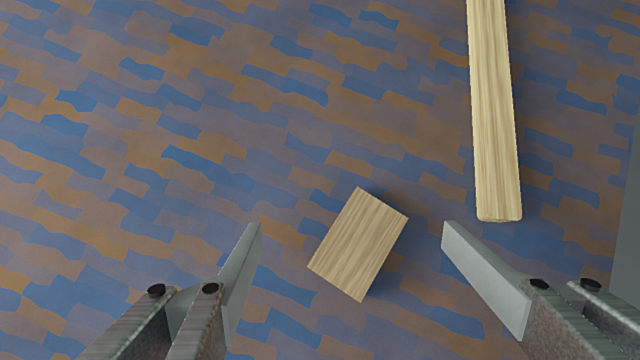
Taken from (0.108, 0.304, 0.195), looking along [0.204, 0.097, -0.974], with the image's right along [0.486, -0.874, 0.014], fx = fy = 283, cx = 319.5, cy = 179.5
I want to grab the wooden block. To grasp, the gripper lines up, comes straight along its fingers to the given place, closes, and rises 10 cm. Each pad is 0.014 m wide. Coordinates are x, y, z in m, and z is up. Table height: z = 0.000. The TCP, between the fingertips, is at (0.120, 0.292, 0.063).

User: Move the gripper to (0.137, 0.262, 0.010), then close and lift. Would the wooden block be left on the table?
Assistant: Yes

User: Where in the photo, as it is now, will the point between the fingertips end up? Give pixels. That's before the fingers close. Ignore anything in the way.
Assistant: (395, 238)
